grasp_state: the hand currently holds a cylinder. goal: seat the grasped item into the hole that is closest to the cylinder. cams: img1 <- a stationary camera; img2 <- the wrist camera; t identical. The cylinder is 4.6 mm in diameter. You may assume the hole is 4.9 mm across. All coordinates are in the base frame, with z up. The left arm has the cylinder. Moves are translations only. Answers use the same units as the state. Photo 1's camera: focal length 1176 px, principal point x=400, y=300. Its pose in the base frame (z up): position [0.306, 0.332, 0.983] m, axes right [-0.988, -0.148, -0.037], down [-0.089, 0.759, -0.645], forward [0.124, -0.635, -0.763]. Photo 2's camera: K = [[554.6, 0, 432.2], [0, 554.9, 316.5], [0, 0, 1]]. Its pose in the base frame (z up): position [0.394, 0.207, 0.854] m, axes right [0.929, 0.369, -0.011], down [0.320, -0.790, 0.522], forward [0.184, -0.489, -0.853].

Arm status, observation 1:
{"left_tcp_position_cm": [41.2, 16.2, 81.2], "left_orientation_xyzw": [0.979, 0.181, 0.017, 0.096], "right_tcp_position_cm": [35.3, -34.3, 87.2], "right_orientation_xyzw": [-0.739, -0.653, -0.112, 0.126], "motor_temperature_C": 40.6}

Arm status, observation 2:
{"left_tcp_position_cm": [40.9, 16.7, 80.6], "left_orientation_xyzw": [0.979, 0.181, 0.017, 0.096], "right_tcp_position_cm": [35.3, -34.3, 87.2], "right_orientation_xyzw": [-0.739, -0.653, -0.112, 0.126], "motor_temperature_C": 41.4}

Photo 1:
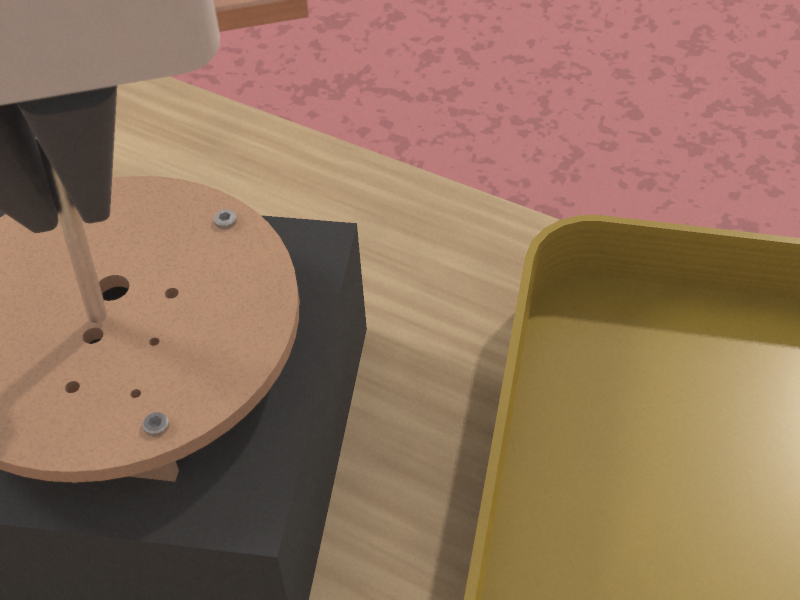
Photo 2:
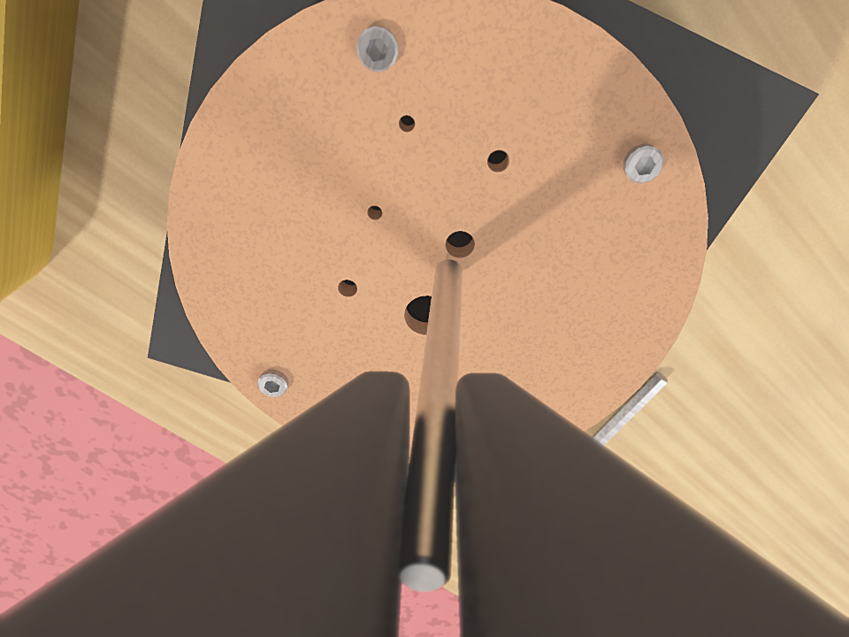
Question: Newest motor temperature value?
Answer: 41.4 C

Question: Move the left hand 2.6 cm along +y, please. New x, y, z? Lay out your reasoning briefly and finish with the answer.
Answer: Now at [40.9, 16.7, 80.6]
Move by [0.0, 2.6, 0.0]
x: 40.9 + 0.0 = 40.9
y: 16.7 + 2.6 = 19.3
z: 80.6 + 0.0 = 80.6
=> [40.9, 19.3, 80.6]

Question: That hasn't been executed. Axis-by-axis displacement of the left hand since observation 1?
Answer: [-0.3, 0.5, -0.6]

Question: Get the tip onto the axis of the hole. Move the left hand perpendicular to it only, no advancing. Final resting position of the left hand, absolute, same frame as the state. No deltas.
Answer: [40.9, 17.1, 80.6]
